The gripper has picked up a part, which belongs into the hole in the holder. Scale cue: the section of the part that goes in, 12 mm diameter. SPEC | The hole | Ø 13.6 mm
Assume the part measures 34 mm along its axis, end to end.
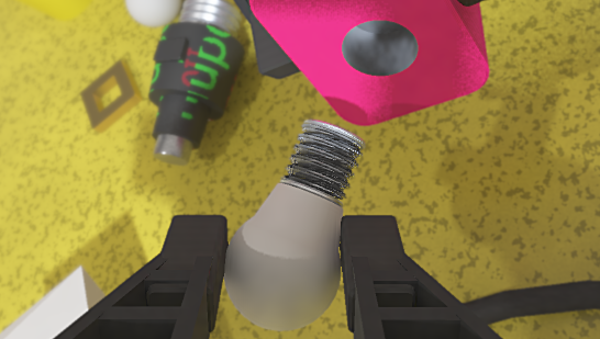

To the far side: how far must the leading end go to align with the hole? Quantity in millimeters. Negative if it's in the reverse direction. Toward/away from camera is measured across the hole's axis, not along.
-7.9

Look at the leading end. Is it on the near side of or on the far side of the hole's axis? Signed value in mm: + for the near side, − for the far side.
-7.9

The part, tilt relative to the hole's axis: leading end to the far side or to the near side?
near side

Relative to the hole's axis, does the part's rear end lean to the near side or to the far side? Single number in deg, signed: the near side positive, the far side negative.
-27.7

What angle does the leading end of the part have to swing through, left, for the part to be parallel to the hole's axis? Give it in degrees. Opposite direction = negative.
17.1

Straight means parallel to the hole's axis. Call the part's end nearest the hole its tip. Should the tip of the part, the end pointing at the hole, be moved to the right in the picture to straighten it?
No
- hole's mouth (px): (379, 49)
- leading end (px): (335, 132)
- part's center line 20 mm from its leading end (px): (292, 241)
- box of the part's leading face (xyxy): [304, 118, 366, 145]
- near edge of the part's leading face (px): (329, 122)
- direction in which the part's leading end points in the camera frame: [0.37, -0.90, 0.25]
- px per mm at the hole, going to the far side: 4.1
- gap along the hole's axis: 13.3 mm
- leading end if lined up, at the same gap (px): (378, 103)
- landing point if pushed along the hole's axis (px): (339, 78)
